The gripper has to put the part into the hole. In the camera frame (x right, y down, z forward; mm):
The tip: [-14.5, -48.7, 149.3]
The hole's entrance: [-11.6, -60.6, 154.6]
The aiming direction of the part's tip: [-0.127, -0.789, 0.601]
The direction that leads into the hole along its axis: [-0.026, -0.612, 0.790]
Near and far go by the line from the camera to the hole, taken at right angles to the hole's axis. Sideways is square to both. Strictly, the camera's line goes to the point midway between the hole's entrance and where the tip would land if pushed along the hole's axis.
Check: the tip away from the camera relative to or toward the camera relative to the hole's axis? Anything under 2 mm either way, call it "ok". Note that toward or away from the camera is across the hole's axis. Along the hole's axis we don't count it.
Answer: away
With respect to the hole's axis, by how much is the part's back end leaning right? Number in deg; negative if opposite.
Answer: 8
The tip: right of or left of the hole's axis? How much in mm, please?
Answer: left, 2 mm
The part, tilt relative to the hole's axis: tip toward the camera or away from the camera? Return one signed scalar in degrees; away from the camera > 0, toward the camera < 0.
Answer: -14
